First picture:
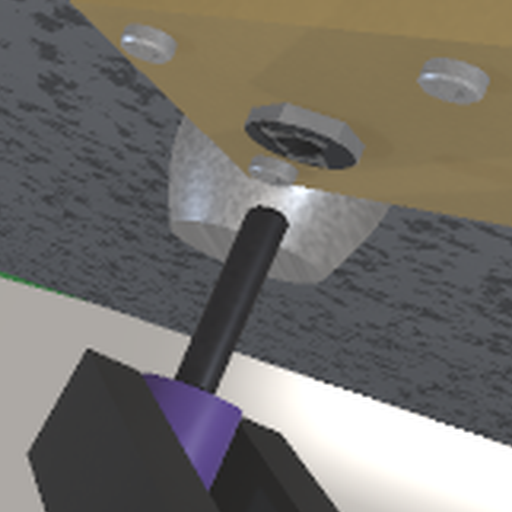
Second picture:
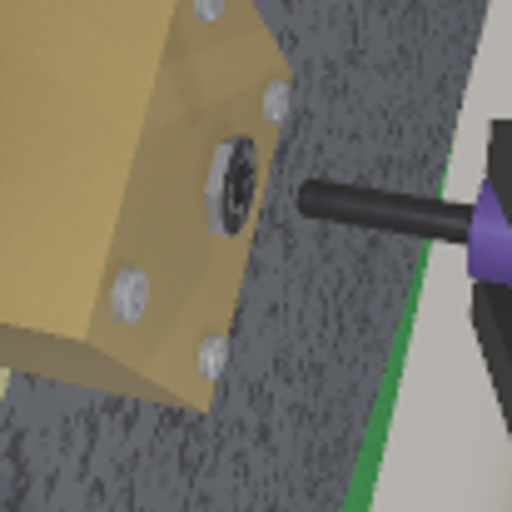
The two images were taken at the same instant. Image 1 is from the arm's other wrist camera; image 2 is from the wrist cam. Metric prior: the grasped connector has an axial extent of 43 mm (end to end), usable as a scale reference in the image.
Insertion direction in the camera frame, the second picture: [-0.92, -0.18, 0.36]
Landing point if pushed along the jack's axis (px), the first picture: (299, 145)
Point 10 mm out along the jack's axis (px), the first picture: (255, 247)
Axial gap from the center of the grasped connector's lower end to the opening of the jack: 6.5 mm
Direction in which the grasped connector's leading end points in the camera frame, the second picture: [-0.92, -0.18, 0.36]
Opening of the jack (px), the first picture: (299, 145)
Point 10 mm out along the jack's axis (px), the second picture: (334, 202)
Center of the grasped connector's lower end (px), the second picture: (300, 196)
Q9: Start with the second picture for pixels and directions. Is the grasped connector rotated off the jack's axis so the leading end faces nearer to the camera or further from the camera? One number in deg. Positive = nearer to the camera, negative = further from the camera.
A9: 0
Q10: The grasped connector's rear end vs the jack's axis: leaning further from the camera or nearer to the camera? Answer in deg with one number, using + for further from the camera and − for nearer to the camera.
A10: 0
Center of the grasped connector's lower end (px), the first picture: (270, 211)
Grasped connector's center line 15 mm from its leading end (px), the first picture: (204, 362)
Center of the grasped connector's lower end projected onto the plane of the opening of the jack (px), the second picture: (239, 186)
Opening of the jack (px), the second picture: (239, 186)
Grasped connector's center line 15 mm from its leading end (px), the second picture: (448, 221)
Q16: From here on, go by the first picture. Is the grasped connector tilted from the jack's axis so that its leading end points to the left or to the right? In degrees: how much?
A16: 0 degrees
